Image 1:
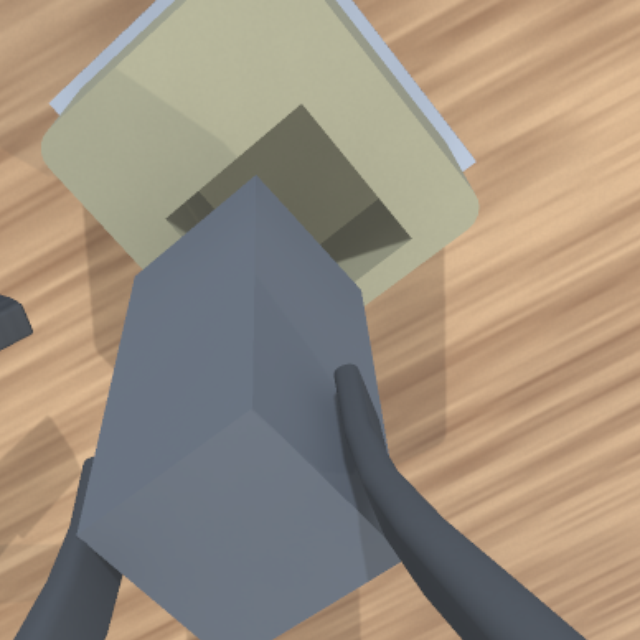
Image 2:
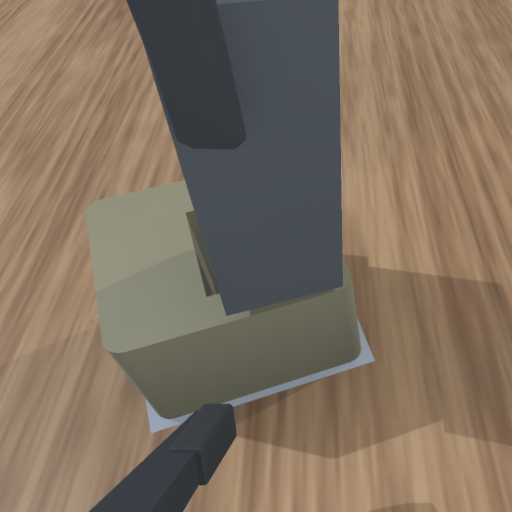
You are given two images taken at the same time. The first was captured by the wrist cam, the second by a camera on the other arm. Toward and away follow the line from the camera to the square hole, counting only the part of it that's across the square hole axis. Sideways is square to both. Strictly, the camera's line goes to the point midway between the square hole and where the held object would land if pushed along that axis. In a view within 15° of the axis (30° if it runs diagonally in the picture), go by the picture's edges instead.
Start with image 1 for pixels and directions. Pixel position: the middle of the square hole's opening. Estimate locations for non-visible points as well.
(288, 228)

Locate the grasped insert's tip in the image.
(247, 283)

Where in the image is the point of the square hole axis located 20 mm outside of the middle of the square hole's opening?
(289, 264)

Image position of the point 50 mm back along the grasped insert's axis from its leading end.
(243, 427)

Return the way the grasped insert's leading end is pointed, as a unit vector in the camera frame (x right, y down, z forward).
[0.07, -0.54, 0.84]

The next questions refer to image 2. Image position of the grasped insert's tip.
(271, 257)

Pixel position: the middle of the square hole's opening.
(254, 237)

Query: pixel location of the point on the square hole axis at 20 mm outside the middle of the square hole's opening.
(237, 184)

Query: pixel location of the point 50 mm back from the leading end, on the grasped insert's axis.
(244, 99)

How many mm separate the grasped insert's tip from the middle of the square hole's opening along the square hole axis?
3.4 mm

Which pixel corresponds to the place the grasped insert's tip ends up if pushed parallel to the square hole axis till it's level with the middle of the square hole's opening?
(273, 265)

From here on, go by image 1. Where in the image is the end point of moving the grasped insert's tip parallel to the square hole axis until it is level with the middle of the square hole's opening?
(248, 276)

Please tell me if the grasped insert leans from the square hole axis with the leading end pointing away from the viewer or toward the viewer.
Toward

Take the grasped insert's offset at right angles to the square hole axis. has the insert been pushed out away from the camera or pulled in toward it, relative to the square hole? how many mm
pushed out away from the camera, 9.7 mm

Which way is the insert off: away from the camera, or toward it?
away

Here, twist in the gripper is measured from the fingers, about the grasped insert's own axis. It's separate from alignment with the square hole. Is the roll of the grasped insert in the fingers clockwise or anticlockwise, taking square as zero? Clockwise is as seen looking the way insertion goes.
Anticlockwise

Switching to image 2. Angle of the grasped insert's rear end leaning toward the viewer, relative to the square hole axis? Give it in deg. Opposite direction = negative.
3

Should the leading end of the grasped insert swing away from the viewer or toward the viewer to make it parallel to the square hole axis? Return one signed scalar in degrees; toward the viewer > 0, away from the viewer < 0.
3

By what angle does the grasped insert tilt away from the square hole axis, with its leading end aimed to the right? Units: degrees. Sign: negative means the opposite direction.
-4

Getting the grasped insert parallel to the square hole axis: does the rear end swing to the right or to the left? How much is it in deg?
Left, 4°
